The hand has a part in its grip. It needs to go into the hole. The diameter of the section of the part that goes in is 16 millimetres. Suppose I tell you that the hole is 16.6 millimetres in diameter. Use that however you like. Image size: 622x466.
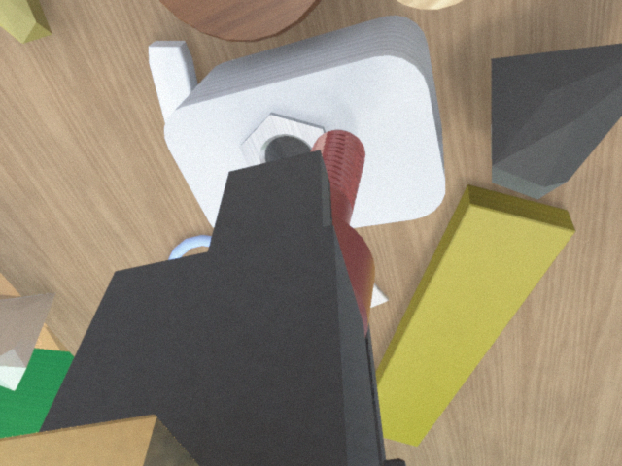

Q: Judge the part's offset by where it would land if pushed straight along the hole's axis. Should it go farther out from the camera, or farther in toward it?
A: Farther out from the camera, 14.2 mm.
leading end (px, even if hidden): [339, 153]
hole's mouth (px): [288, 161]
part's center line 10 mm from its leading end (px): [333, 169]
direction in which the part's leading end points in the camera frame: [0.19, -0.58, 0.79]
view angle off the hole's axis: 33 degrees
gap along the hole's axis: 8.6 mm
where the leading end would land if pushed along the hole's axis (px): [343, 139]
